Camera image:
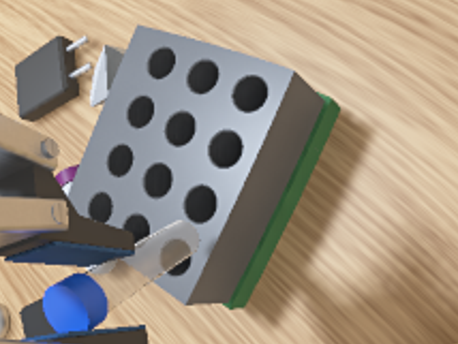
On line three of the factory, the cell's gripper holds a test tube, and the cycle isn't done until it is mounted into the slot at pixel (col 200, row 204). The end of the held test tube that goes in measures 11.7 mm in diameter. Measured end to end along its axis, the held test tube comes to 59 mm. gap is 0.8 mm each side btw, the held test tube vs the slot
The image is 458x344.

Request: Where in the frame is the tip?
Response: (184, 237)
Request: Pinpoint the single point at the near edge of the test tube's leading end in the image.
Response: (199, 239)
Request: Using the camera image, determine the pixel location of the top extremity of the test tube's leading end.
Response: (185, 221)
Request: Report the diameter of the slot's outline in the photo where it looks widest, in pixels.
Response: 37 px
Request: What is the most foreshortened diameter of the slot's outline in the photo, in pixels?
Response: 32 px
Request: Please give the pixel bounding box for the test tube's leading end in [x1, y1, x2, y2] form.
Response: [170, 221, 199, 252]
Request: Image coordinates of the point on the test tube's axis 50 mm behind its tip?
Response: (89, 297)
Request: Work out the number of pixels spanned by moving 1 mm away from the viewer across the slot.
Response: 2.4
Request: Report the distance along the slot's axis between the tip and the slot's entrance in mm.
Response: 14 mm
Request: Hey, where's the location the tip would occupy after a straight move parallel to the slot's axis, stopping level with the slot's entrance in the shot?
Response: (207, 240)
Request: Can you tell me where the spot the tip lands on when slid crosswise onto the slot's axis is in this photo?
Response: (176, 198)
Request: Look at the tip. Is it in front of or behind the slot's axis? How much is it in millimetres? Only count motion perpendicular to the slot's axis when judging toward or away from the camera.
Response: in front, 6 mm
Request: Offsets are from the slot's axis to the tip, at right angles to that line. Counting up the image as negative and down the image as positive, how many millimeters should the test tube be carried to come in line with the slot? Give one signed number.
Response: -12 mm
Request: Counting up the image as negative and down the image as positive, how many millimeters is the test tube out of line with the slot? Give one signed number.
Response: +12 mm
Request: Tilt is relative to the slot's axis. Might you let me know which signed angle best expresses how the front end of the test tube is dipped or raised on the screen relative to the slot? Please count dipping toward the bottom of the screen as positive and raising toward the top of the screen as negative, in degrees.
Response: -20.3°
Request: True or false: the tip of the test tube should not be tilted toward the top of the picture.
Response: True
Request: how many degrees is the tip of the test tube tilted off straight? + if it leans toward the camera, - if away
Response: -7.9°
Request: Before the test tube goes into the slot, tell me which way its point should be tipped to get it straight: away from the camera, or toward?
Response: Toward
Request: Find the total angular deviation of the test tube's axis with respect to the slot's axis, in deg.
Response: 21.7°
